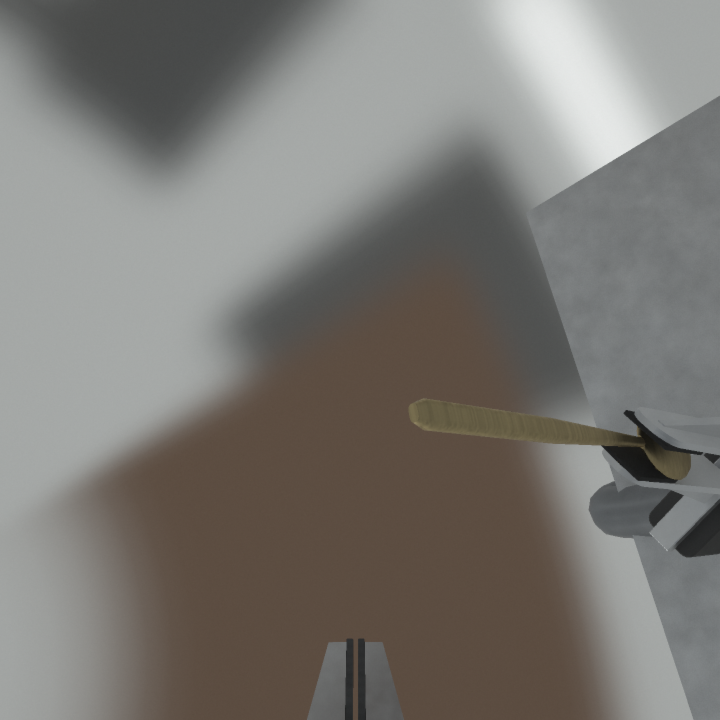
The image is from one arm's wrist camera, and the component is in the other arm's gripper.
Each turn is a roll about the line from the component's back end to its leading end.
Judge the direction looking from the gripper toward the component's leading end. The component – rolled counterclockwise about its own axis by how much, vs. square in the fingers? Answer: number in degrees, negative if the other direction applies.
30.7
